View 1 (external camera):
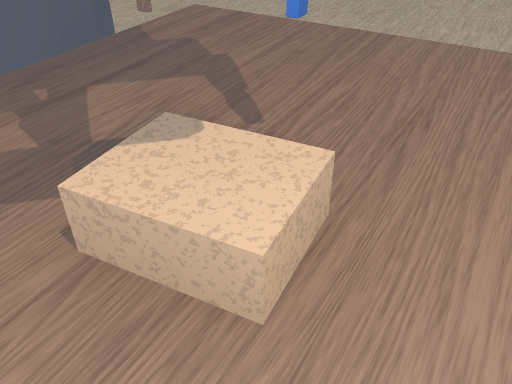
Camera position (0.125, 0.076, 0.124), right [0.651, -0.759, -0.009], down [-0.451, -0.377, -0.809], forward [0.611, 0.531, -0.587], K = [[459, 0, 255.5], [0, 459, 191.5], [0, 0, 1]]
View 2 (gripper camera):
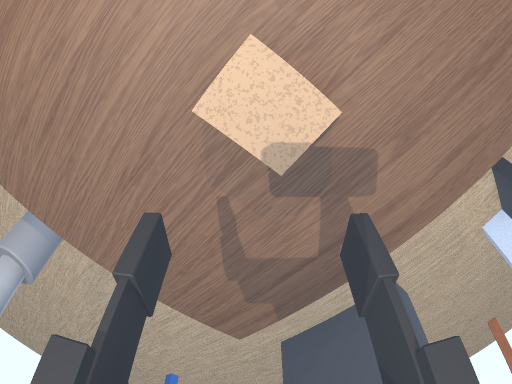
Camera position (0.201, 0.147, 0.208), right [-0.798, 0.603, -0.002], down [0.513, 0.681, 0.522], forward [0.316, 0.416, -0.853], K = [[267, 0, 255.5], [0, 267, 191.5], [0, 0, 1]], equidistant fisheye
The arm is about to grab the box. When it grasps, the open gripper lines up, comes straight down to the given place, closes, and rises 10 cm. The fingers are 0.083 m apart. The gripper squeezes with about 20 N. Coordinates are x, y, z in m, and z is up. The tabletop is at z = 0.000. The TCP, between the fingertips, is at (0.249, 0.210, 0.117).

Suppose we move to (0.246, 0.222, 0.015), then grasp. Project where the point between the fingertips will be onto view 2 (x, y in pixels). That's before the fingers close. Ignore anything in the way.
(268, 159)

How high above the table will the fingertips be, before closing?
0.015 m

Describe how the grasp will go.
It slips out as the fingers close.

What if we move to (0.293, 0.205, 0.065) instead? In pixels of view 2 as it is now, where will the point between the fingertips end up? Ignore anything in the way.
(198, 210)

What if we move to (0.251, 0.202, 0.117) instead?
(240, 228)

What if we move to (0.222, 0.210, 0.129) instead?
(312, 225)

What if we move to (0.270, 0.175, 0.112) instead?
(171, 202)

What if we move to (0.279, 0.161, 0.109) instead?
(140, 188)

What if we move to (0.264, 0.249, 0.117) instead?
(277, 291)

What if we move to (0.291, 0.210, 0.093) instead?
(199, 241)

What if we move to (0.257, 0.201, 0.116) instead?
(229, 231)
